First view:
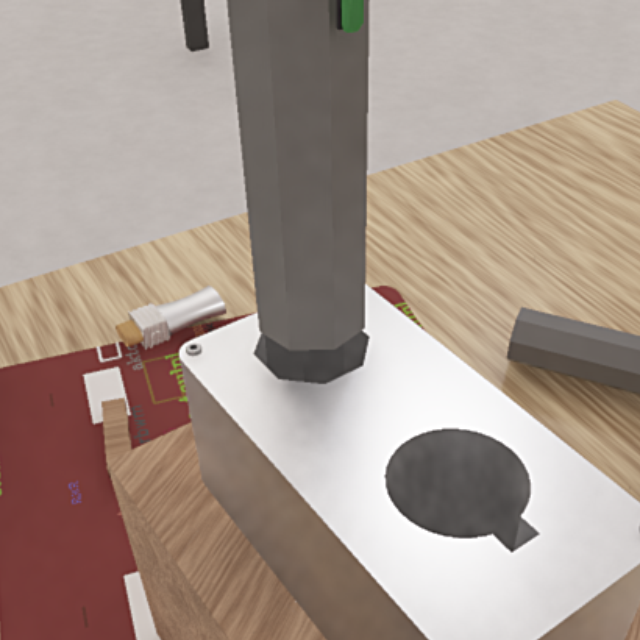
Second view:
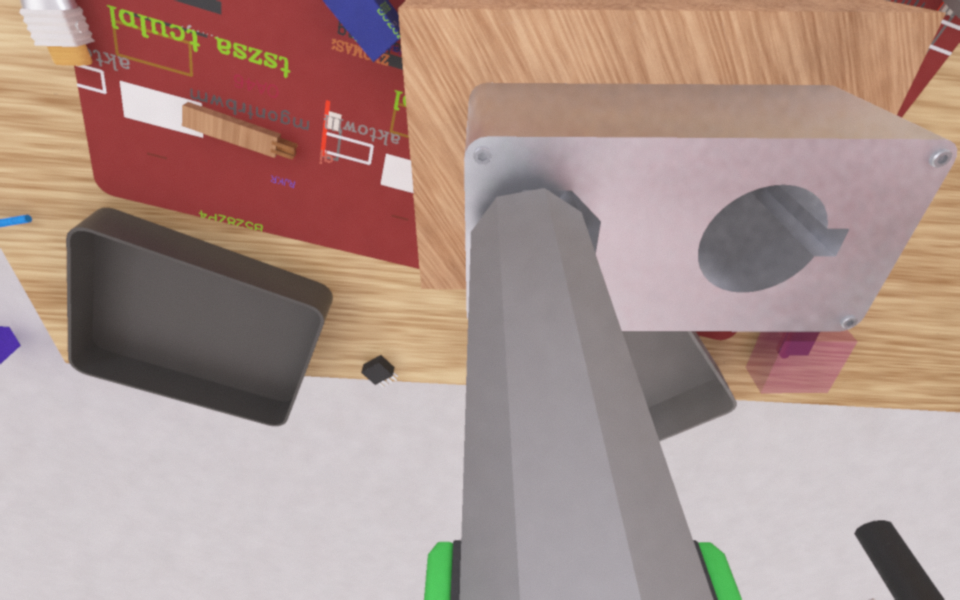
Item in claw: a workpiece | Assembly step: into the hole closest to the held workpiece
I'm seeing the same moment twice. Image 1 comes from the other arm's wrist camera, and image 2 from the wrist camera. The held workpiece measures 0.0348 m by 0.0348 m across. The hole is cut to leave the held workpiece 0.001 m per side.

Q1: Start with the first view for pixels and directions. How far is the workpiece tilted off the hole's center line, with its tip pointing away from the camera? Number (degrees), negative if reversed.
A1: 0
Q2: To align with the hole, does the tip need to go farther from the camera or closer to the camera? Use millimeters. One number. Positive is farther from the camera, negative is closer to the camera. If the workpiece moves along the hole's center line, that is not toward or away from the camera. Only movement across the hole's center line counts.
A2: -6.8
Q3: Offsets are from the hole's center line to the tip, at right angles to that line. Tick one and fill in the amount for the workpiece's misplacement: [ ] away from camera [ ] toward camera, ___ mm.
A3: Away from camera, 6.8 mm
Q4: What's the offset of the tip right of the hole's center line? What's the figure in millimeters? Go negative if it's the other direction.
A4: +0.3
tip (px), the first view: (311, 316)
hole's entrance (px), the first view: (312, 345)
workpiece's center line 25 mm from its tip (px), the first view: (309, 253)
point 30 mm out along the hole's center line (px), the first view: (309, 270)
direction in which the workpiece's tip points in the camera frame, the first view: [0.00, 0.73, 0.69]
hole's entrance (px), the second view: (542, 241)
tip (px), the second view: (528, 241)
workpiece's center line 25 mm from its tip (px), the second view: (535, 287)
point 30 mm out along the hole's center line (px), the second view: (552, 294)
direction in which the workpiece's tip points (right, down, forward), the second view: [0.00, -0.60, 0.80]
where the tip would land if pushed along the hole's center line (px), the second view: (527, 231)
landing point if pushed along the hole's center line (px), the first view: (312, 332)
